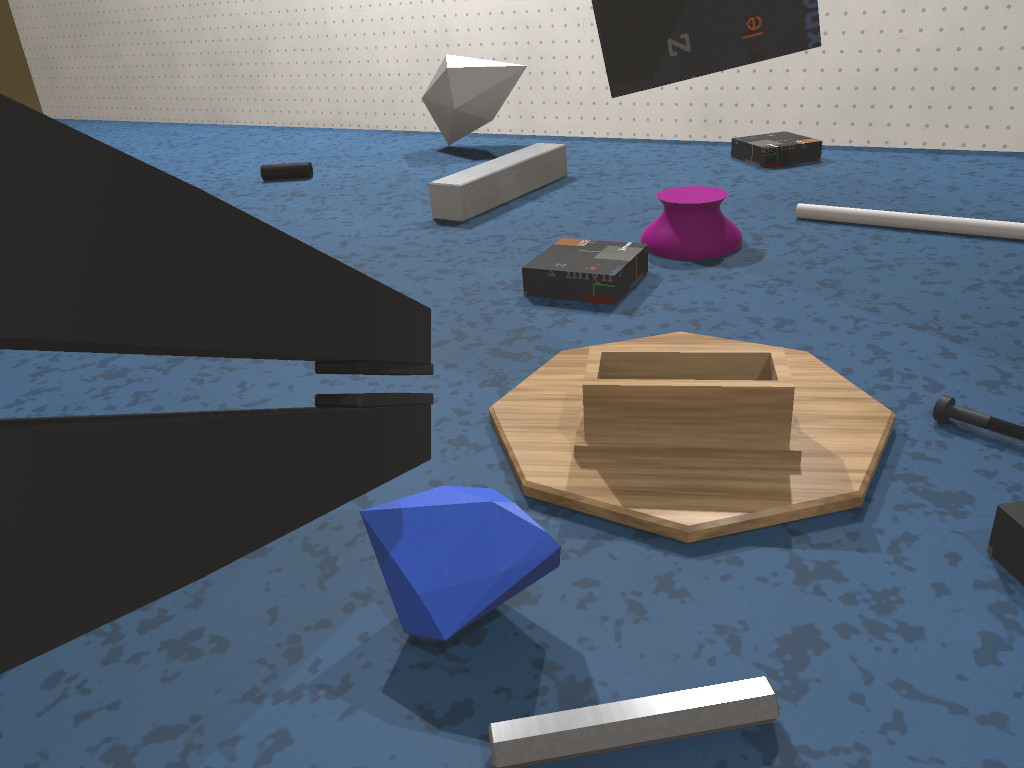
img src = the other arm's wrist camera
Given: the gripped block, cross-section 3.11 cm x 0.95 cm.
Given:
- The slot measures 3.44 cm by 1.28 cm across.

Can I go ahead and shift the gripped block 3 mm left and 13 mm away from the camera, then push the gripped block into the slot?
Not yet. Tilt the gripped block's top 10° right and 6° away from the camera, pivoting on its bottom. Then make that move, and slide it straight in.
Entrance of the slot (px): (685, 365)
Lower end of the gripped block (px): (711, 66)
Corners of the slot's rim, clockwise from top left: (601, 352), (770, 352), (778, 380), (597, 378)
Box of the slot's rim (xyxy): [597, 352, 778, 380]
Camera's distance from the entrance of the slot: 16.9 cm
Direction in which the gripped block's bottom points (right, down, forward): [0.27, 0.84, 0.48]
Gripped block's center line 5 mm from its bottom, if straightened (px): (712, 32)
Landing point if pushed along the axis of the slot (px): (700, 395)
